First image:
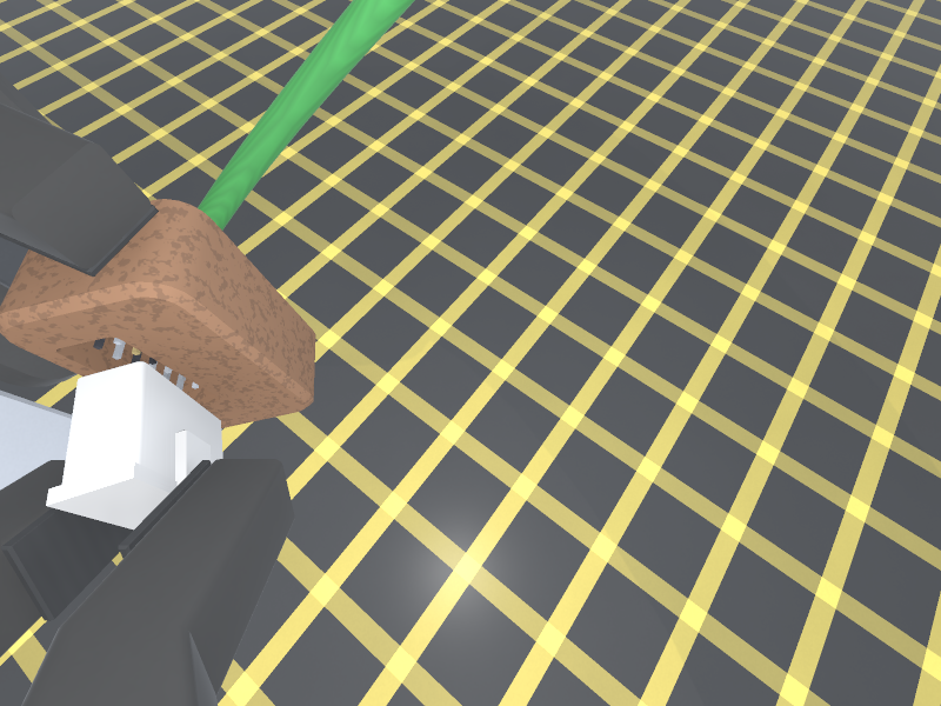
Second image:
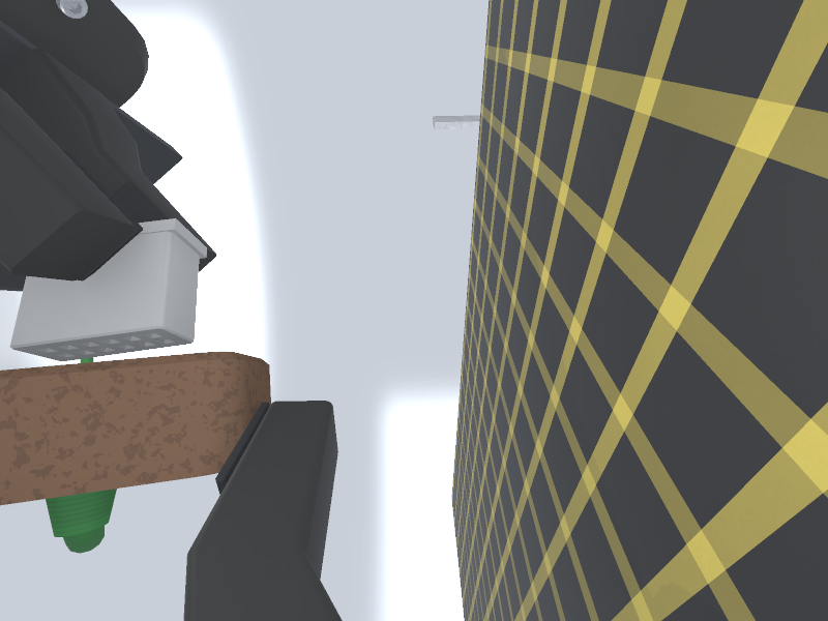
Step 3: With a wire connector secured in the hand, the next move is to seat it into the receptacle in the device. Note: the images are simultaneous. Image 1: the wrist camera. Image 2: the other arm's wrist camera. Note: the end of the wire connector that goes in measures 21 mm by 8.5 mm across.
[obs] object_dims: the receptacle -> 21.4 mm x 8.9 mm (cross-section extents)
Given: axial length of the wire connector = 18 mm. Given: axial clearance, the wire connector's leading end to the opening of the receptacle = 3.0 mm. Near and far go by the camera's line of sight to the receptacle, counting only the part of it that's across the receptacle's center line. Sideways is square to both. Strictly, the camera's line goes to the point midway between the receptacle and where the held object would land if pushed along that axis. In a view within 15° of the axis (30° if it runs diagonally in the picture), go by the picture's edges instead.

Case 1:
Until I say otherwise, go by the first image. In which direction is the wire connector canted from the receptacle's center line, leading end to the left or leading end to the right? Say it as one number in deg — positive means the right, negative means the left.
-7
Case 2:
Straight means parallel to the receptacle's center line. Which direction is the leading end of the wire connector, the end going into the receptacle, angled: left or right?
left
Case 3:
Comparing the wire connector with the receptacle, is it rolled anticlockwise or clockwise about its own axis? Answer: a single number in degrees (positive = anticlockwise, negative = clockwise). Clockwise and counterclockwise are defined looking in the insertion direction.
-8
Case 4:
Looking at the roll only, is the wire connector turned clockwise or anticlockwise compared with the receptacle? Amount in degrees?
clockwise, 8 degrees
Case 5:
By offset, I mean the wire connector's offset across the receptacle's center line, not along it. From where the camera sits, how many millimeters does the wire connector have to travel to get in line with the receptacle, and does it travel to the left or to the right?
2.0 mm, to the left
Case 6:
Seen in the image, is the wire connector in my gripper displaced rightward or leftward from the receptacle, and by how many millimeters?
Rightward, 2.0 mm
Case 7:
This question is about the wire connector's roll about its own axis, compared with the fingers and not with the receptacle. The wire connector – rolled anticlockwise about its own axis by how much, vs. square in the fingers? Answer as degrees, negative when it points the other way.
0
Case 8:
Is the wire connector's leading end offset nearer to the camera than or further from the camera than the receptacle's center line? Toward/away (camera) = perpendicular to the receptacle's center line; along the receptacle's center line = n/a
further
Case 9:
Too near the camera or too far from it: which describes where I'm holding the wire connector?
Too far from it.
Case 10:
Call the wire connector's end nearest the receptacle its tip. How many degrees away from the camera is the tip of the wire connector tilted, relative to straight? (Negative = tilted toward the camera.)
8°
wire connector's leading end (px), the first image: (159, 402)
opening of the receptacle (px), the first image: (149, 378)
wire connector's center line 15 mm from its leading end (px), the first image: (156, 493)
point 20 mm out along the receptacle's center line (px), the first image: (115, 511)
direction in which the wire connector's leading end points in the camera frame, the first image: [-0.35, -0.79, 0.50]
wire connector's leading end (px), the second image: (108, 345)
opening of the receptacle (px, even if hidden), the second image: (87, 368)
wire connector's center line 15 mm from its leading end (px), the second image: (121, 257)
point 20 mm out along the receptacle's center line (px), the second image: (91, 238)
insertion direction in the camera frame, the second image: [0.11, 0.98, -0.15]
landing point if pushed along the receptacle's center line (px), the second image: (108, 366)
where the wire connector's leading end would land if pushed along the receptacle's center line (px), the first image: (163, 385)
